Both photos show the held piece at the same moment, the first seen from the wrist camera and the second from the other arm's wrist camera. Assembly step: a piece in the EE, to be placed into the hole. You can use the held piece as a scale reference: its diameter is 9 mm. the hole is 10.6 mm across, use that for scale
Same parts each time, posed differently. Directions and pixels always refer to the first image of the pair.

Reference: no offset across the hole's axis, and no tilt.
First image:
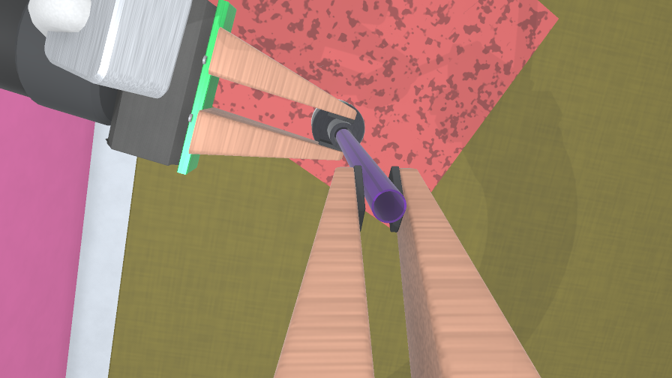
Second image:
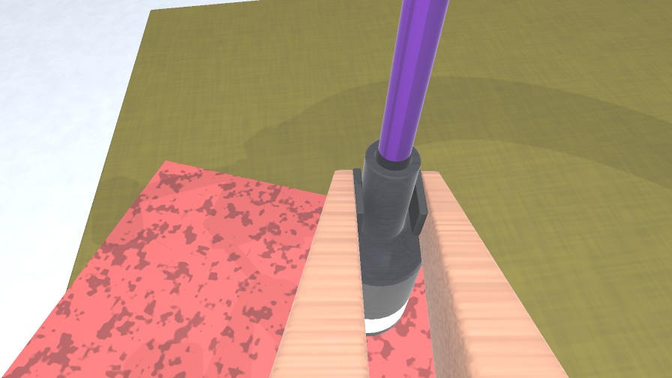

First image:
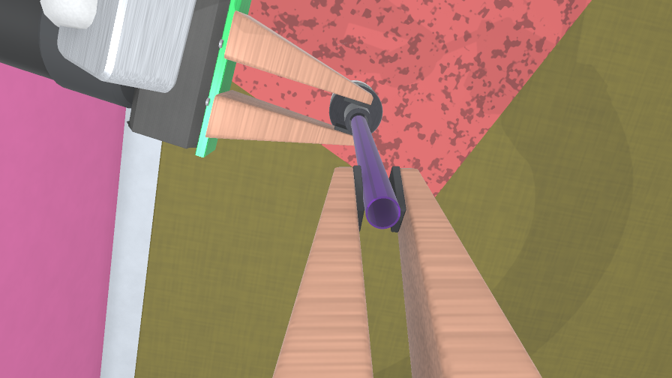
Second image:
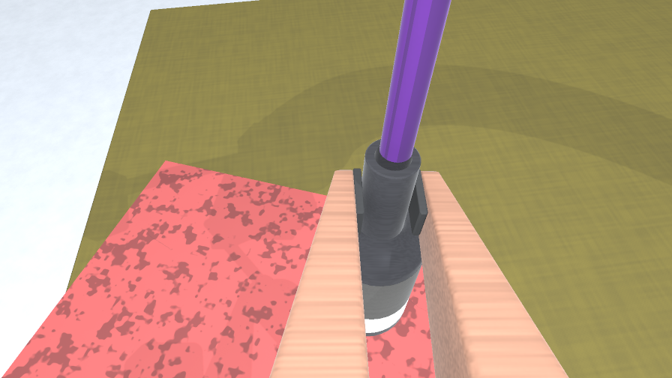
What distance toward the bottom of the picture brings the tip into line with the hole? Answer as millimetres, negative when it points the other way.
-0.4
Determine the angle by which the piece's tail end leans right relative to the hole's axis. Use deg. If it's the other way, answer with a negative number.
0
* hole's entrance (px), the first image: [358, 122]

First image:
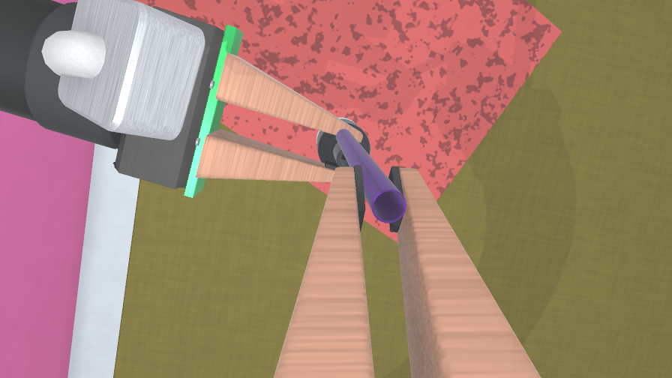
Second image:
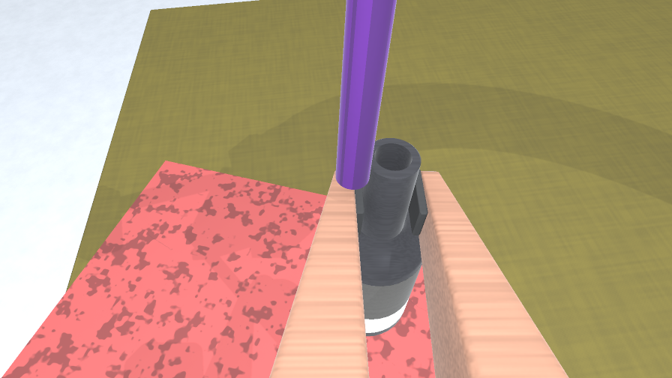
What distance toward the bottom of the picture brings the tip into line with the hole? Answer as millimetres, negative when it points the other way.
13.6
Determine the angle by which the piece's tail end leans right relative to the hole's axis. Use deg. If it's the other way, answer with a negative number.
0
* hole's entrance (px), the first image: [349, 159]

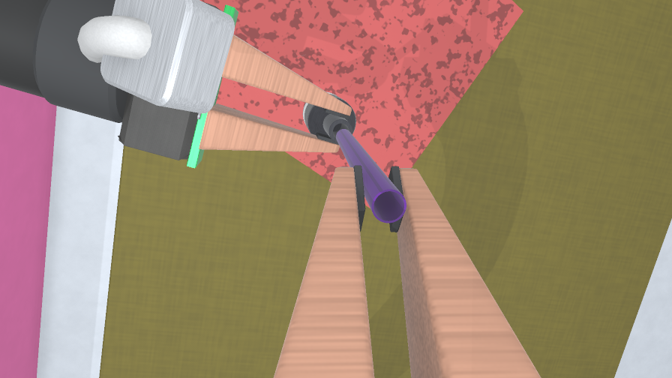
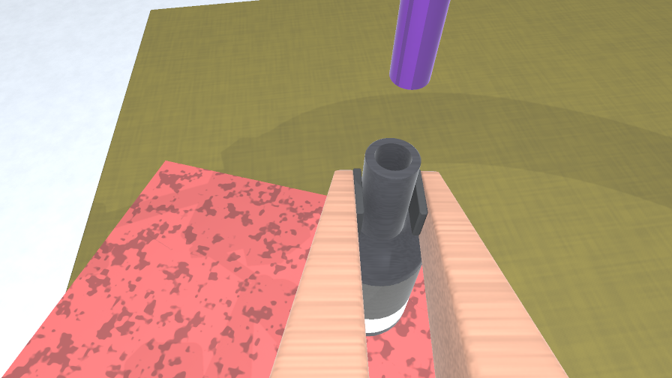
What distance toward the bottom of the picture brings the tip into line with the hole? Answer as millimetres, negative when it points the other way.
2.2
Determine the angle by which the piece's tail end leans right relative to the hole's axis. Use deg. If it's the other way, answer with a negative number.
-5
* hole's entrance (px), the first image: [341, 131]

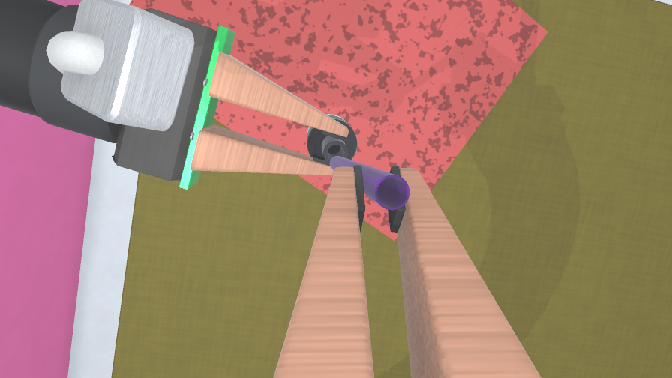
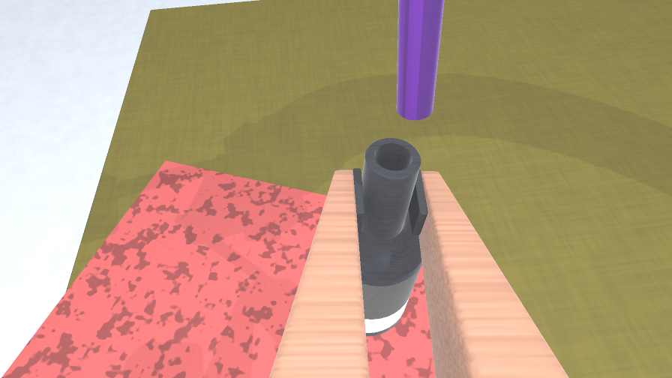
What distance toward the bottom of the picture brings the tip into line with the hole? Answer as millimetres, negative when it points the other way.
-3.1
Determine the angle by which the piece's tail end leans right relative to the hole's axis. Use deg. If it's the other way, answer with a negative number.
2
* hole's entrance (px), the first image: [336, 153]

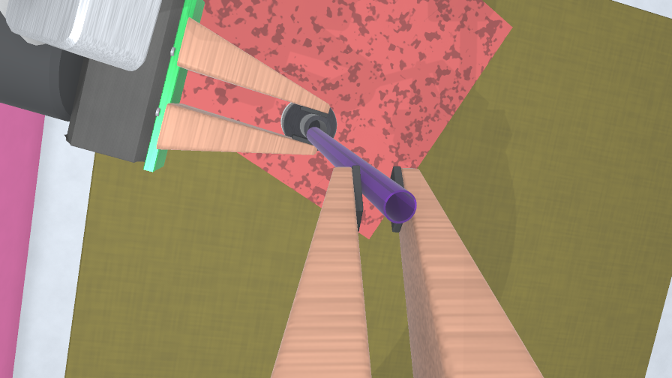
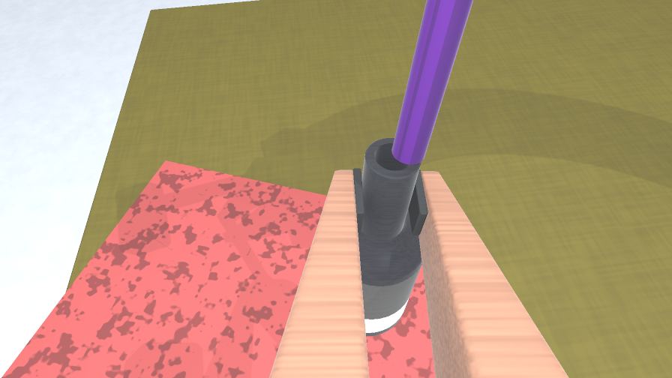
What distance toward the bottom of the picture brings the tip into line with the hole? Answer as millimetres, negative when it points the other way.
-3.0
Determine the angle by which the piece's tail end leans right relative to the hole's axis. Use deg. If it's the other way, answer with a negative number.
2
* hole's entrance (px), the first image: [317, 129]
